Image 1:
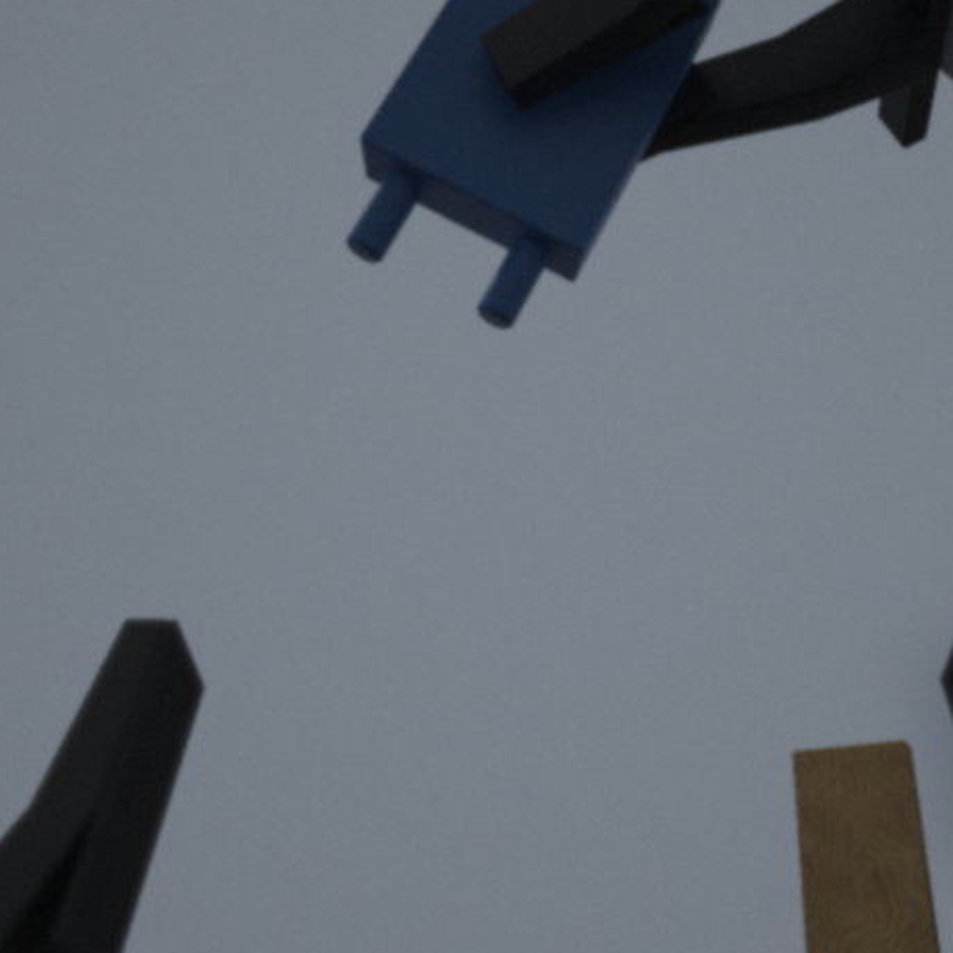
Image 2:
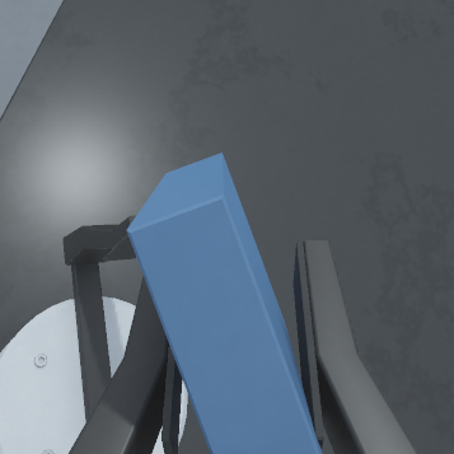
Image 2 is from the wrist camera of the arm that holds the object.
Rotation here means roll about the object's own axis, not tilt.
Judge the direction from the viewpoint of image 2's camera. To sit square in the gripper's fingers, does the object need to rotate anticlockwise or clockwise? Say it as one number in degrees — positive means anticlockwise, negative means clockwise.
-19
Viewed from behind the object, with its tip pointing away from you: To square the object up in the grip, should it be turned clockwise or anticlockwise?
Clockwise
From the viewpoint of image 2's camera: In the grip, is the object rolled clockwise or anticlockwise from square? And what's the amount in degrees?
19° anticlockwise
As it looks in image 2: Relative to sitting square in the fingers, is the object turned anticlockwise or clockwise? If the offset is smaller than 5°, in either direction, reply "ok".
Anticlockwise
